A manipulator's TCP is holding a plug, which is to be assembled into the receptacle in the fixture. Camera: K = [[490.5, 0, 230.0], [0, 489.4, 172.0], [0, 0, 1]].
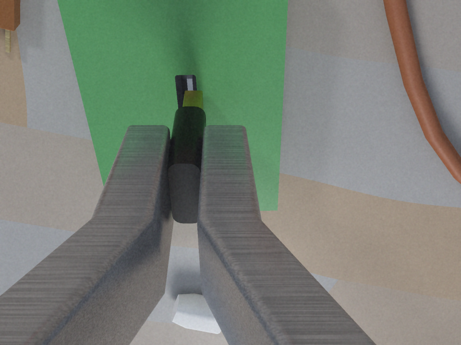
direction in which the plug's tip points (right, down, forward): [0.00, -0.63, 0.77]
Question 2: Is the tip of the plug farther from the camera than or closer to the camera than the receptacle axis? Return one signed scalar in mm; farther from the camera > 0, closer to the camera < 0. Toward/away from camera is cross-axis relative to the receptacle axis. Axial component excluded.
2.8
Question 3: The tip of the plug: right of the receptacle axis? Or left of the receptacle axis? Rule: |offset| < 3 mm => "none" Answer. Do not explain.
none
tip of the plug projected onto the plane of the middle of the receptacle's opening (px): (195, 108)
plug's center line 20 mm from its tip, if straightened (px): (189, 158)
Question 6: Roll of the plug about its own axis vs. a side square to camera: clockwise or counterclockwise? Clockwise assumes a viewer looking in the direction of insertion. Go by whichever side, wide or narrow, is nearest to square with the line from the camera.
counterclockwise
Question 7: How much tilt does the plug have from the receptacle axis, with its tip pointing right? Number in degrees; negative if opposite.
0.0
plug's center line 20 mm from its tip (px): (189, 158)
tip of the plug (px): (194, 110)
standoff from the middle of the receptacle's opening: 1.3 mm
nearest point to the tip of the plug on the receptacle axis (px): (186, 100)
